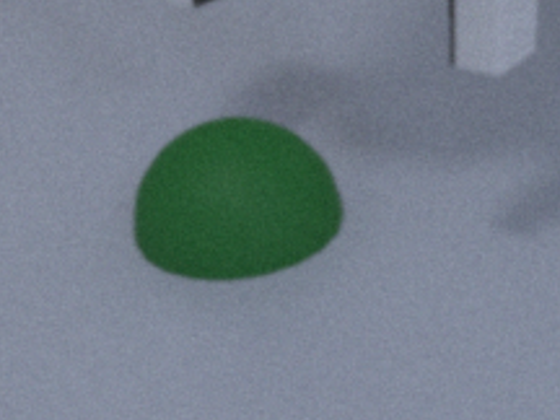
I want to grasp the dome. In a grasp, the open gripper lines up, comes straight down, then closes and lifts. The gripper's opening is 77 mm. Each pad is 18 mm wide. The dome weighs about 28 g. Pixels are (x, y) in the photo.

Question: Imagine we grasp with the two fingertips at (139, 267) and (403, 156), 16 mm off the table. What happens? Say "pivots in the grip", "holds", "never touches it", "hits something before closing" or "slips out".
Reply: slips out
